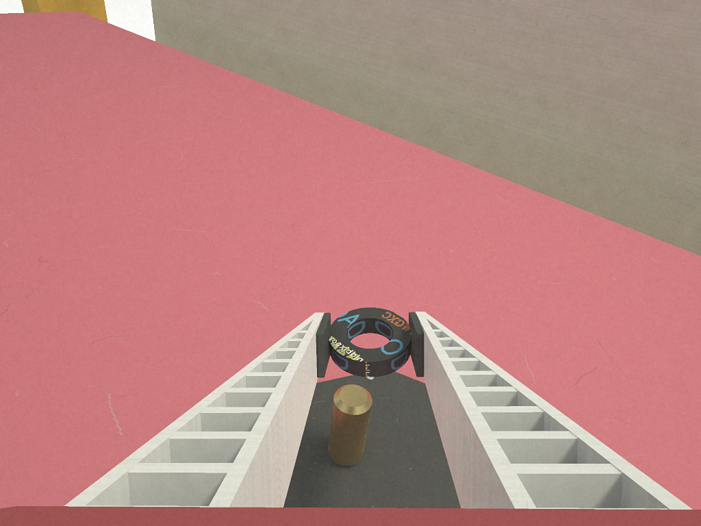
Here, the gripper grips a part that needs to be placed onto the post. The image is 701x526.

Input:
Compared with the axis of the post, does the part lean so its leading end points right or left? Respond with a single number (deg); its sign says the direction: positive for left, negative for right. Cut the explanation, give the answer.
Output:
-7
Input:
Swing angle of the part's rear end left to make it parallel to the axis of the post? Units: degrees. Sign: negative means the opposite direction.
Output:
-7
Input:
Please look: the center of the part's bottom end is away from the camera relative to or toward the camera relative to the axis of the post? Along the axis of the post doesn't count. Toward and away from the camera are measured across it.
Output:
Toward
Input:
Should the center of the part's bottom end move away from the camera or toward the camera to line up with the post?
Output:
Away
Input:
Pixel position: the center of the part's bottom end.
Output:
[370, 348]
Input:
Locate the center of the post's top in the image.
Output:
[353, 395]
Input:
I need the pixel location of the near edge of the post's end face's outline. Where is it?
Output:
[351, 406]
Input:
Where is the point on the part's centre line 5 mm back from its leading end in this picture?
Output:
[369, 337]
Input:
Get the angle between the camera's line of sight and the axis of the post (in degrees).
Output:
42°
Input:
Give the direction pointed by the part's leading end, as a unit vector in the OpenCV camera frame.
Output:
[0.03, 0.84, 0.53]
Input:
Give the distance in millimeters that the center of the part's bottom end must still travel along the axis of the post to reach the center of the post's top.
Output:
27.5 mm
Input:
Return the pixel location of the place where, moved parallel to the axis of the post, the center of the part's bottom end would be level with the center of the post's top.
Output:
[361, 402]
